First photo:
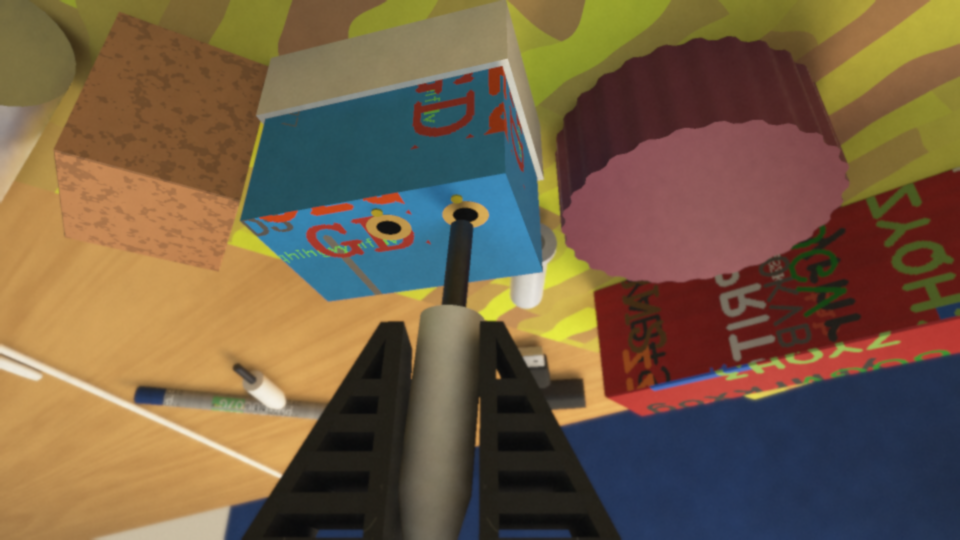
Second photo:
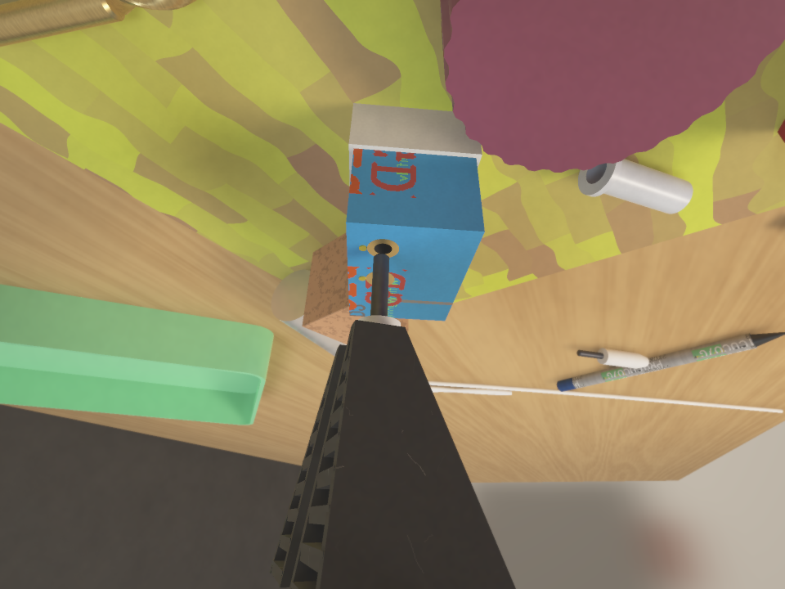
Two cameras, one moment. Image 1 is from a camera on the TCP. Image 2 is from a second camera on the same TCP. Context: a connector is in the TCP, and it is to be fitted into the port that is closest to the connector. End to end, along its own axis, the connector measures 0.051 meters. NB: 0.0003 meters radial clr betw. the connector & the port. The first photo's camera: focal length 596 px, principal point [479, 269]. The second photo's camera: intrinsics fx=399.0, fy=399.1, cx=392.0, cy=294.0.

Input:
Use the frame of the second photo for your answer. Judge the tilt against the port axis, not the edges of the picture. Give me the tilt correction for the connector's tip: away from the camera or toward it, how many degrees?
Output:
Away from the camera, 4°
